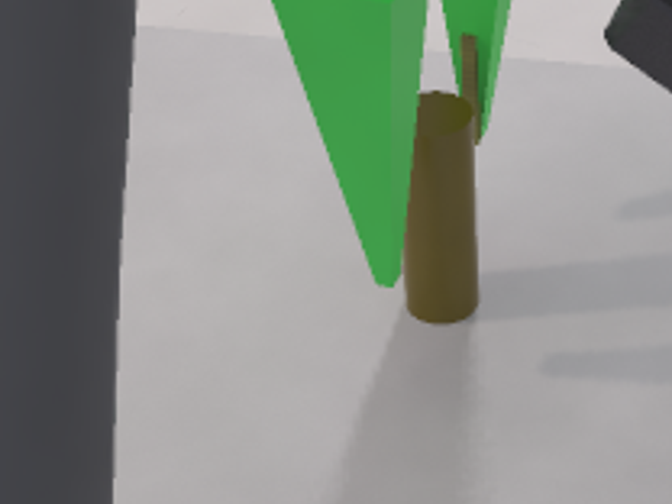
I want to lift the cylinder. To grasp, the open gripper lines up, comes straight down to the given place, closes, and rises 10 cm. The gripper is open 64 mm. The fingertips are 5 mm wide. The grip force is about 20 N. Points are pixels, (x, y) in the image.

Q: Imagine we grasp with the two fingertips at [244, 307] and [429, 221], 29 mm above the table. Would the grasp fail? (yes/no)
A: yes
